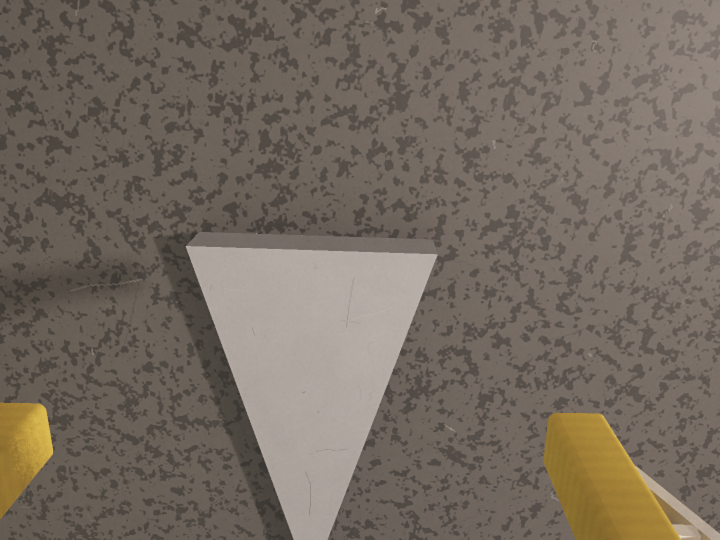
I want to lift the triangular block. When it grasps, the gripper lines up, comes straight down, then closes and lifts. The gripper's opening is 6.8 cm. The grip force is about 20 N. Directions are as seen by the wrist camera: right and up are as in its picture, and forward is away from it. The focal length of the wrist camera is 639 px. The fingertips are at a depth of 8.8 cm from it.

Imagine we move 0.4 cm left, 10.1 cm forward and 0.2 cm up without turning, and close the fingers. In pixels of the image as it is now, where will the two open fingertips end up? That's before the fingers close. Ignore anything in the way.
(203, 337) and (433, 341)

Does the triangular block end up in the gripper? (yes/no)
yes

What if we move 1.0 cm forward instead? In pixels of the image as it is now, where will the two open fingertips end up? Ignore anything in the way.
(82, 412) and (525, 421)

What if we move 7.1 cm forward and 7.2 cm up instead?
(188, 69) and (462, 72)

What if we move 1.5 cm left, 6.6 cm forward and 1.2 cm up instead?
(119, 309) and (401, 314)

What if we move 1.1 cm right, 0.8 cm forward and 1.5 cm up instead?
(149, 318) and (604, 325)

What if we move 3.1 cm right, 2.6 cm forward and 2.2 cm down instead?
(295, 514) and (679, 522)

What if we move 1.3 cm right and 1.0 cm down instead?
(147, 501) and (642, 511)
